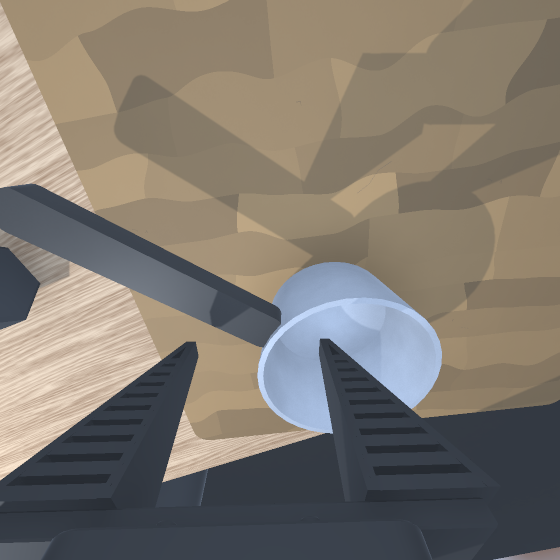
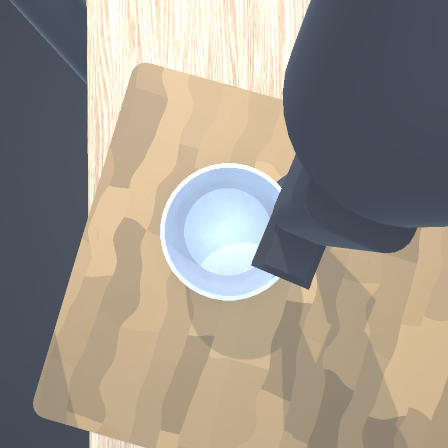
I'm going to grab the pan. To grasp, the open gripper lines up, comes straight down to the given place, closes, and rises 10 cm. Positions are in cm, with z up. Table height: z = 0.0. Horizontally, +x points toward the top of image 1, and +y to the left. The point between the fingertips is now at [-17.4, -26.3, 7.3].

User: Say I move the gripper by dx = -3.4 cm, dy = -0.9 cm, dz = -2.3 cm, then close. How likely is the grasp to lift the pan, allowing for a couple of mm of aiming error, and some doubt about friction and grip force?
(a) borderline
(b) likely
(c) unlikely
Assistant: b

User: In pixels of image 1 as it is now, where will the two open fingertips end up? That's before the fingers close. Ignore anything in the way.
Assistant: [227, 364] and [324, 362]

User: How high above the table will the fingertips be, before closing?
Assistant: 5.0 cm
